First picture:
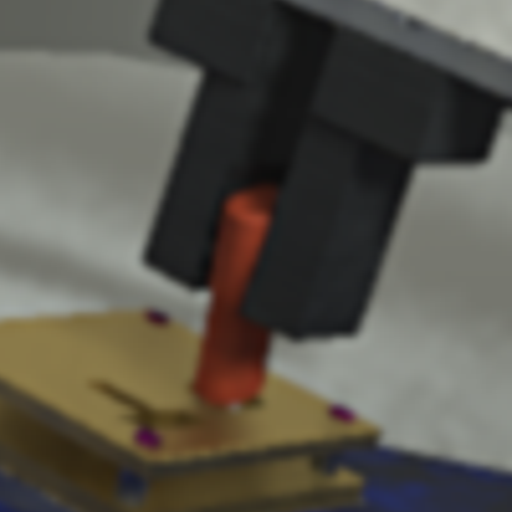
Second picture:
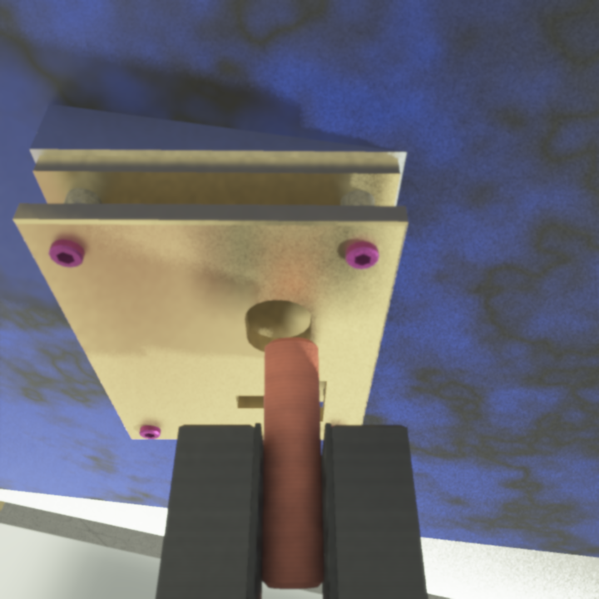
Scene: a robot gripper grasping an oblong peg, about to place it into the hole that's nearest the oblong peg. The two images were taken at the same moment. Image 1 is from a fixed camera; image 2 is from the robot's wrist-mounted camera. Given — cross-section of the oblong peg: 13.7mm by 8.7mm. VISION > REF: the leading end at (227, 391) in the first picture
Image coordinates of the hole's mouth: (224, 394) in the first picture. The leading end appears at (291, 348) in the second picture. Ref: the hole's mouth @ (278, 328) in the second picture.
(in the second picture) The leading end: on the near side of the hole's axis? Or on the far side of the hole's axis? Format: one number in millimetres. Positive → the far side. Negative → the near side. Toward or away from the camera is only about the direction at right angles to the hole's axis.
3

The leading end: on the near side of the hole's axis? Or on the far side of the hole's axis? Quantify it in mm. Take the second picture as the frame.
Far side, 3 mm

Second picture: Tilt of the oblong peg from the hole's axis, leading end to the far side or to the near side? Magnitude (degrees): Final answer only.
Near side, 15 degrees

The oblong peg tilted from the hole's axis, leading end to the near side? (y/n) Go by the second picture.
Yes

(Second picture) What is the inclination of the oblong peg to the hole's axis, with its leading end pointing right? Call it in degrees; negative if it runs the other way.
-1

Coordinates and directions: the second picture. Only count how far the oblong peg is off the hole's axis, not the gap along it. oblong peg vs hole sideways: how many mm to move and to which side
2 mm, left

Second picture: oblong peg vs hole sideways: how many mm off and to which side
2 mm, right
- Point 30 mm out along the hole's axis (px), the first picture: (281, 225)
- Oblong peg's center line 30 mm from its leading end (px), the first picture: (257, 229)
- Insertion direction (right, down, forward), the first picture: [-0.30, 0.94, 0.16]
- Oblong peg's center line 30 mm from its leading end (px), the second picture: (292, 546)
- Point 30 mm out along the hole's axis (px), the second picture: (273, 518)
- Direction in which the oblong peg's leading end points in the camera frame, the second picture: [-0.01, -0.93, 0.37]
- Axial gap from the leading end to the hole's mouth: 2 mm
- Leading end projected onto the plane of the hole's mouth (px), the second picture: (291, 339)
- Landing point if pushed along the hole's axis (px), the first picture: (224, 401)
